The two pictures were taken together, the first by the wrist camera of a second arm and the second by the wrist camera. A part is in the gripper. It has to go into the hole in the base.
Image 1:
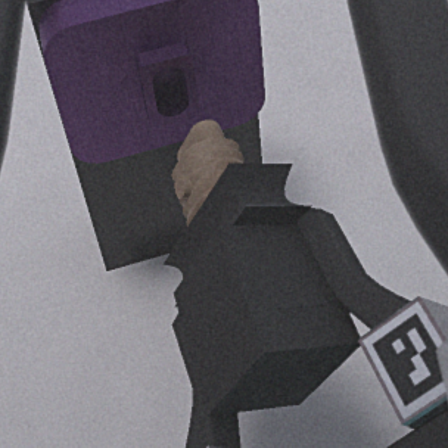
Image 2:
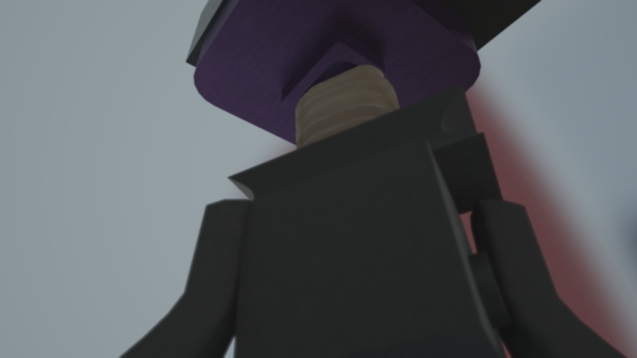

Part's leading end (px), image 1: (197, 140)
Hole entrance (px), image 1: (170, 92)
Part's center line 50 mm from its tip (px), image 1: (257, 307)
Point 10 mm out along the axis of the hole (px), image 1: (179, 116)
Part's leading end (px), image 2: (343, 89)
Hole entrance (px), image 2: (330, 89)
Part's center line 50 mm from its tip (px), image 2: (368, 274)
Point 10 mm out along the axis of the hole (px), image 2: (330, 115)
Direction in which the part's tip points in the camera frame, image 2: [-0.04, -0.75, 0.66]
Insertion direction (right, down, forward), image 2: [0.02, -0.81, 0.59]
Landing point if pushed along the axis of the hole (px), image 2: (342, 58)
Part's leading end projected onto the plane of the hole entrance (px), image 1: (186, 111)
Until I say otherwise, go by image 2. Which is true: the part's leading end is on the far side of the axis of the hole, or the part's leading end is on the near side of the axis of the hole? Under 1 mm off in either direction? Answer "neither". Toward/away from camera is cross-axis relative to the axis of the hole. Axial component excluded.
Near side
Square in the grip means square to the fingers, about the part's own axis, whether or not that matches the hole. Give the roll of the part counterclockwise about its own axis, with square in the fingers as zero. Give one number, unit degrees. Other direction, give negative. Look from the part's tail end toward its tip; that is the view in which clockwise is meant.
25
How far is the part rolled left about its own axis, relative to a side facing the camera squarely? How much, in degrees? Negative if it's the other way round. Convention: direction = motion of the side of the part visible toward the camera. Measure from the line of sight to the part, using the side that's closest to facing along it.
18
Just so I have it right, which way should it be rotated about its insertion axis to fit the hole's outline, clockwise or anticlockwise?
Anticlockwise
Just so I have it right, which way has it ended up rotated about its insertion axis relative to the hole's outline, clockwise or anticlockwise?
Clockwise
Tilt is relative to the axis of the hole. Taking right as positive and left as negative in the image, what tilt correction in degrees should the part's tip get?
4°
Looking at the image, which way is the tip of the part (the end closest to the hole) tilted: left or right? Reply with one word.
left
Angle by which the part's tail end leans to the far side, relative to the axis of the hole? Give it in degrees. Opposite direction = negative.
-5
